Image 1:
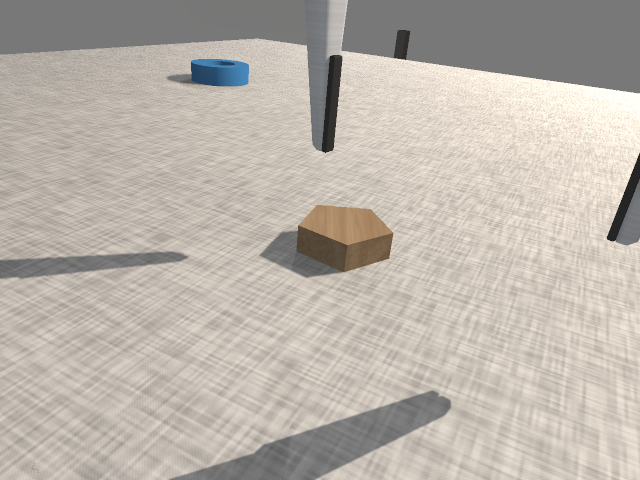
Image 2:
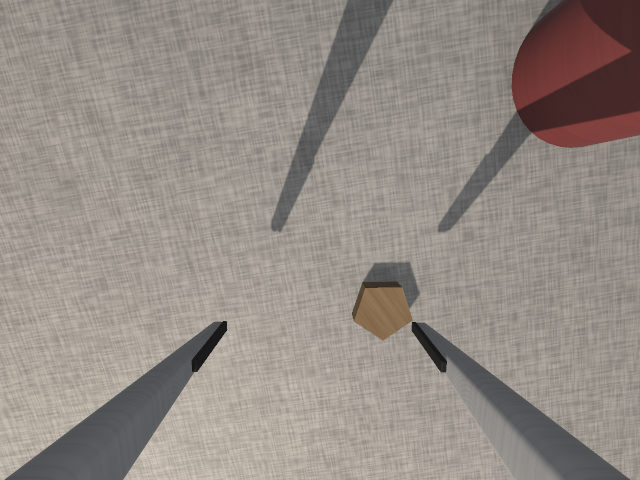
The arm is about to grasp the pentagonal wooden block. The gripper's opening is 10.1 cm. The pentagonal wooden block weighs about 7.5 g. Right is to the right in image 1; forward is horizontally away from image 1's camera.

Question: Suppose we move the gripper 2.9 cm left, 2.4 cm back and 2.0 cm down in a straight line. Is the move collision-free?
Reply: Yes.
